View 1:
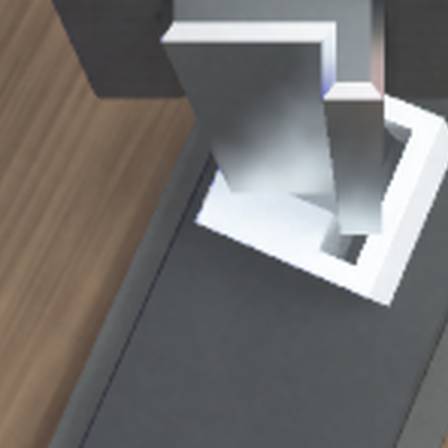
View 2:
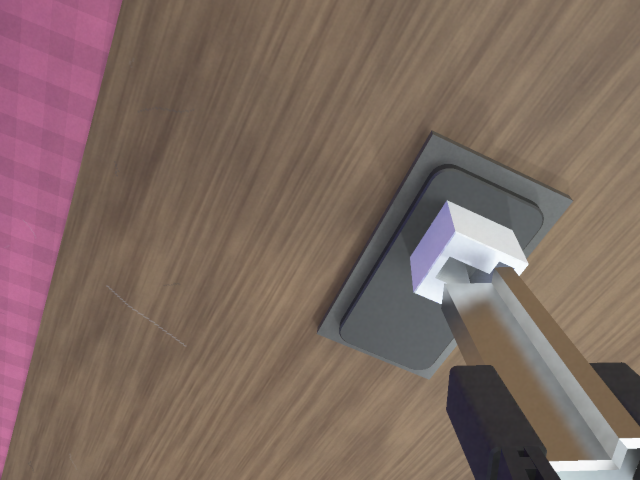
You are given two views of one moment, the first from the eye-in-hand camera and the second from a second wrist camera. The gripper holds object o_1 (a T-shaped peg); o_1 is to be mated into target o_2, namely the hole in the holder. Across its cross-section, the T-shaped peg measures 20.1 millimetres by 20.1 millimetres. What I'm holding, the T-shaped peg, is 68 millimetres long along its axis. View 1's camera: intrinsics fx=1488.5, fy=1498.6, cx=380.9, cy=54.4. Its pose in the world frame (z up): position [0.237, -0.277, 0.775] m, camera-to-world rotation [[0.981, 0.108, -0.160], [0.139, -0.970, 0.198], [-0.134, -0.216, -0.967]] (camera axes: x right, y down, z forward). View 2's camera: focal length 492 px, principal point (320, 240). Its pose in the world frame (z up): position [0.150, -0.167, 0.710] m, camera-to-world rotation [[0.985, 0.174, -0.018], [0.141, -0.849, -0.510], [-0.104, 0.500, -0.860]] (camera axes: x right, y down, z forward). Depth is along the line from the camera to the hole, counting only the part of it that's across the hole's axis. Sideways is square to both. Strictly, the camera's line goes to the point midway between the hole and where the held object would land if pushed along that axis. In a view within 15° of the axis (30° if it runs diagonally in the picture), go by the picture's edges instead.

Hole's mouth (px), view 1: (318, 169)
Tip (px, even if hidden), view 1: (307, 161)
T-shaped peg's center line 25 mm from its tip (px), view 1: (297, 112)
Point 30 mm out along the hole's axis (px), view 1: (274, 133)
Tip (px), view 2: (473, 293)
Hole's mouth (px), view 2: (469, 279)
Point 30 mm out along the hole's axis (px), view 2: (486, 341)
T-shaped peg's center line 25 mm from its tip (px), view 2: (502, 343)
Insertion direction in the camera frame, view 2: [0.10, -0.50, 0.86]
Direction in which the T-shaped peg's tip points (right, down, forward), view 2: [-0.03, -0.43, 0.90]
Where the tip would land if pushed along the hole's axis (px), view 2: (469, 279)
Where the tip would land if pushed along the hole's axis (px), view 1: (318, 169)
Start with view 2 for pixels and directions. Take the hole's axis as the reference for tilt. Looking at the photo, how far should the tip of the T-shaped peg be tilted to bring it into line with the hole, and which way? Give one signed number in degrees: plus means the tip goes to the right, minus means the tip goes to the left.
8.9°
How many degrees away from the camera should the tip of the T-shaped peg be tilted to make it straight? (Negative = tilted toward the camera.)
-1.7°
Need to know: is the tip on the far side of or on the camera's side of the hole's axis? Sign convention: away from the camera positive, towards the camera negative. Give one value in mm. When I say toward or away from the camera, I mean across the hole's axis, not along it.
0.0
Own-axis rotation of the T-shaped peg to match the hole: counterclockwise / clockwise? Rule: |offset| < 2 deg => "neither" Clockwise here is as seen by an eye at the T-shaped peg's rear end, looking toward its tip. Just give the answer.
Clockwise
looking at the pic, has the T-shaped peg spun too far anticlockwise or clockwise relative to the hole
anticlockwise
